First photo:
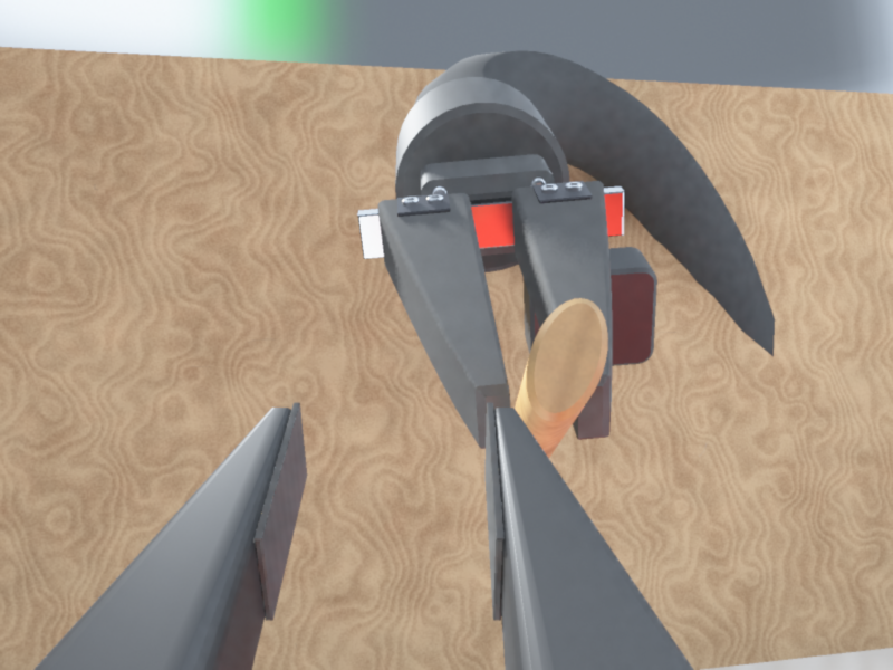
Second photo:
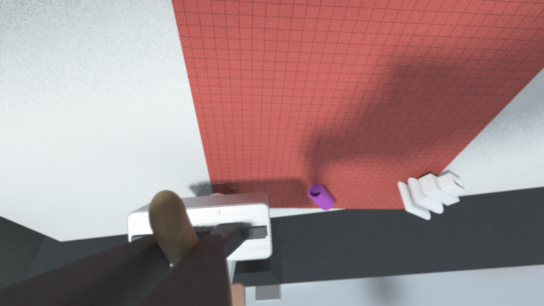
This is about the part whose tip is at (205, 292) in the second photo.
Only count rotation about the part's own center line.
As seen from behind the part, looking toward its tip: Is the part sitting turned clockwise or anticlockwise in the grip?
anticlockwise
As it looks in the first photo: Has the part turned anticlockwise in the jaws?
no
